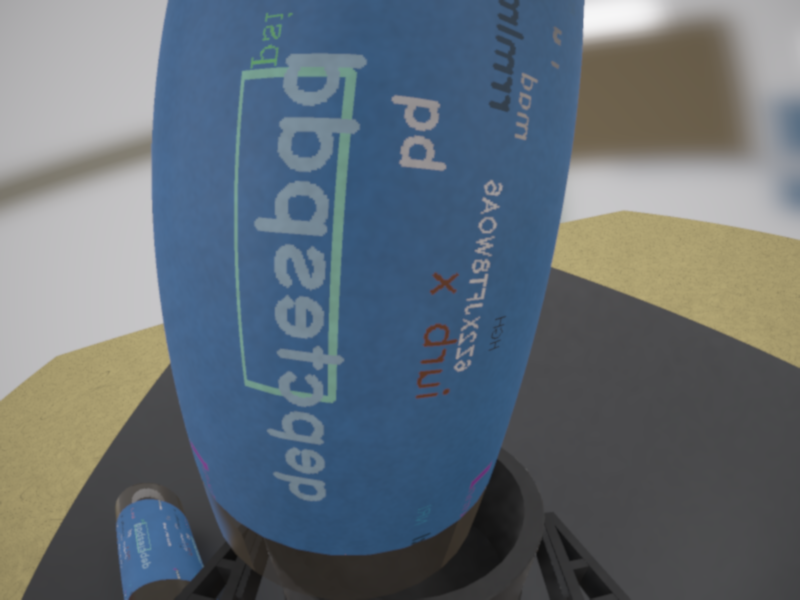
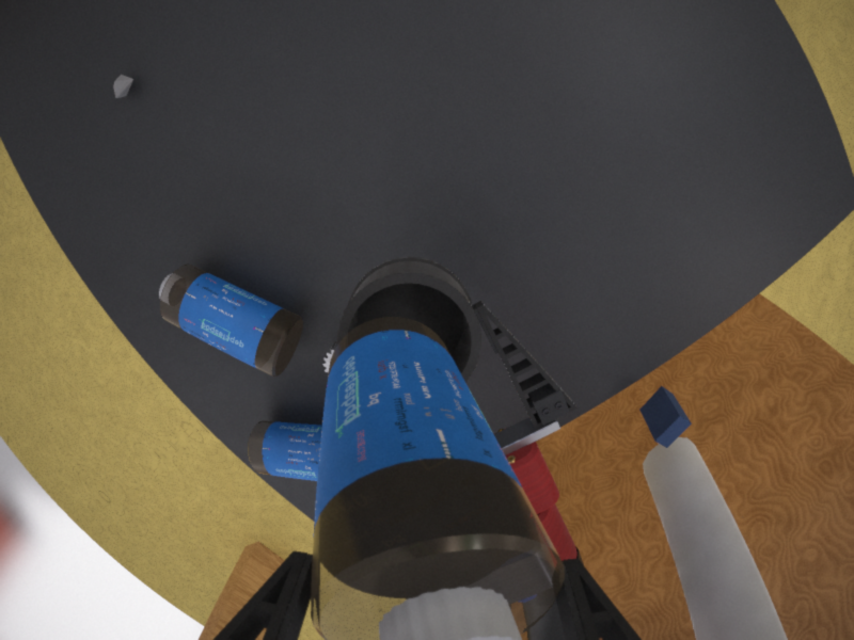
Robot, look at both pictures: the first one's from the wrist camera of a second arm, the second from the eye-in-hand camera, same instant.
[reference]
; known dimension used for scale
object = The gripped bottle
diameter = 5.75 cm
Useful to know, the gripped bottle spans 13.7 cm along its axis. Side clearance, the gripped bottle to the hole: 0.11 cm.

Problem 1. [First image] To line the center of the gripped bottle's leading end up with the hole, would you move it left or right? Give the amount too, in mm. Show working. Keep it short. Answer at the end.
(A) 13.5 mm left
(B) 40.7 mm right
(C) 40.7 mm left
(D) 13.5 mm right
Leading end at (343, 486), hole at (402, 496)
Gap along the axis ≈ 8.7 mm
Pushed straight in, it lands at (346, 512)
Its miss has a component of 56.6 px left
Scale that way ≈ 4.2 px/mm
Offset = 56.6 / 4.2 = 13.5 mm
So: D

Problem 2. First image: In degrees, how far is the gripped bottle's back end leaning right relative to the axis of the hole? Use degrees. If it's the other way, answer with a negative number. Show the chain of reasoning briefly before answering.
Leading end at (343, 486)
50 mm back along its center line: (351, 266)
If it were straight, that would be at (324, 257)
The difference has a component of 28.8 px right
At about 6.17 px/mm, that's 28.8 / 6.17 = 4.7 mm
Its back end leans asin(4.7 / 50) = 5° that way, so its leading end points left
So: +5

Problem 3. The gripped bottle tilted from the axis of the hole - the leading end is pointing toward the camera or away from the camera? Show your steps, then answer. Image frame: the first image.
If it were straight, the gripped bottle would be seen about 47° from end-on
It's seen about 40° from end-on
Its back end leans 47 - 40 = 7° toward the camera, so its leading end points away from the camera
So: Away

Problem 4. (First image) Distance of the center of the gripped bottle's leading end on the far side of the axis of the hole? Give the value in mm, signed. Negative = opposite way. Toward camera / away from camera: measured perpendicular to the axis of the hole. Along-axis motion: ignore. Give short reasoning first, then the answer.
The first image: leading end at (343, 486), hole at (402, 496)
The second image: leading end at (390, 373), hole at (409, 344)
Let g be the gap along the axis, d the offset away from the first image's camera, and s the offset to the right in the first image
s ≈ -13.5 mm
In the first image it looks 2.0 mm out along the axis: 0.7 g + 0.71 d + 0.07 s = 2.0
In the second image it looks 14.0 mm out along the axis: 0.35 g - 0.76 d - 0.55 s = 14.0
Solving: g = 8.8 mm, d = -4.6 mm
So: -4.6

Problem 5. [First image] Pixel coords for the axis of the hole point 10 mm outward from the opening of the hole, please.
(402, 466)

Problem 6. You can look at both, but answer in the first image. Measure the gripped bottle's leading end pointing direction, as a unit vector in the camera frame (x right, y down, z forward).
[-0.10, 0.93, 0.36]

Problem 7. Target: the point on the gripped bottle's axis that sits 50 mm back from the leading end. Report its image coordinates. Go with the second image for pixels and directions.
(402, 435)

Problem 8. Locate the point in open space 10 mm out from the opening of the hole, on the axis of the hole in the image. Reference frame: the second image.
(408, 352)

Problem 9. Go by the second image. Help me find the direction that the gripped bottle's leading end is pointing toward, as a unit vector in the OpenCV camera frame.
[-0.17, -0.32, 0.93]

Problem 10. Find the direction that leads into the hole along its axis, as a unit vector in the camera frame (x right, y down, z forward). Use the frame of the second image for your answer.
[-0.03, -0.29, 0.96]

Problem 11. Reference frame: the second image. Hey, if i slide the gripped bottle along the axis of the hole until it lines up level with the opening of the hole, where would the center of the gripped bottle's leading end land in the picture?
(391, 366)
